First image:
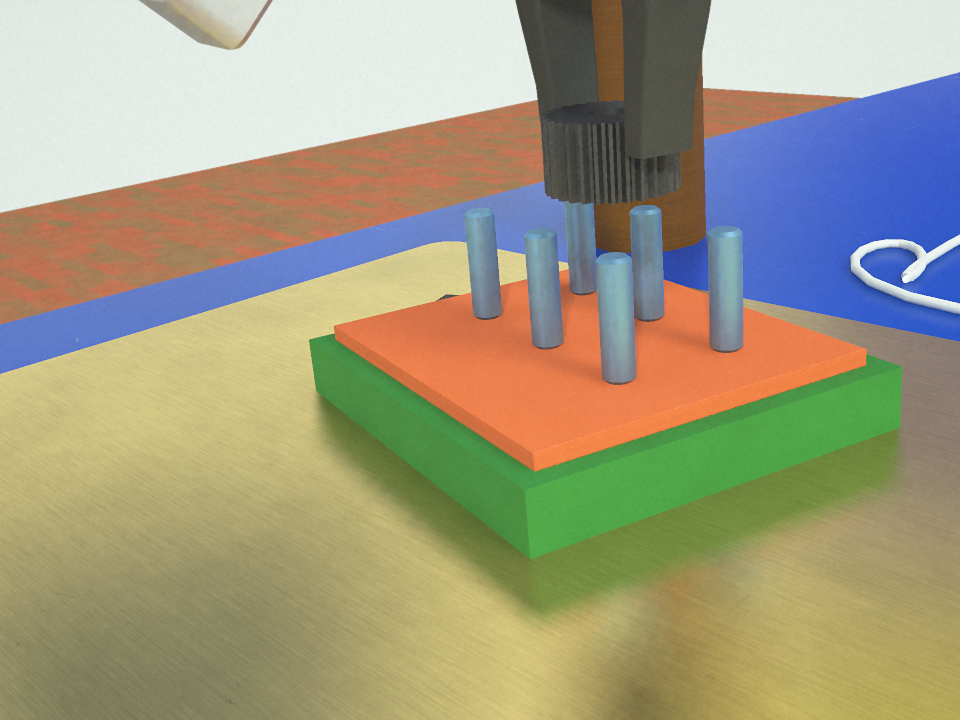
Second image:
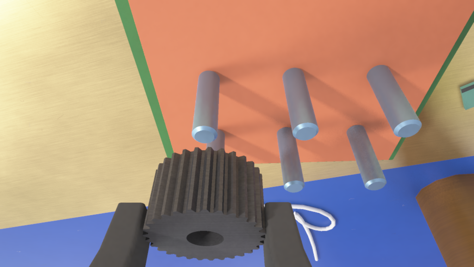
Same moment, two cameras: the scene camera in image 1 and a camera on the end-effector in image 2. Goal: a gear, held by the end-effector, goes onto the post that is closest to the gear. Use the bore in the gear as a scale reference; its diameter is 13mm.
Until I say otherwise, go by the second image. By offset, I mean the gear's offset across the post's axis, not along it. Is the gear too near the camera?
No

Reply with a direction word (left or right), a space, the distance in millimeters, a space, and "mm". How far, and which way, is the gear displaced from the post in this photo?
right 3.3 mm

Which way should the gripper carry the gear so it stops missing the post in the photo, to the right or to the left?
It should carry it to the left.

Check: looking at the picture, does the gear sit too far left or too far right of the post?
Too far right
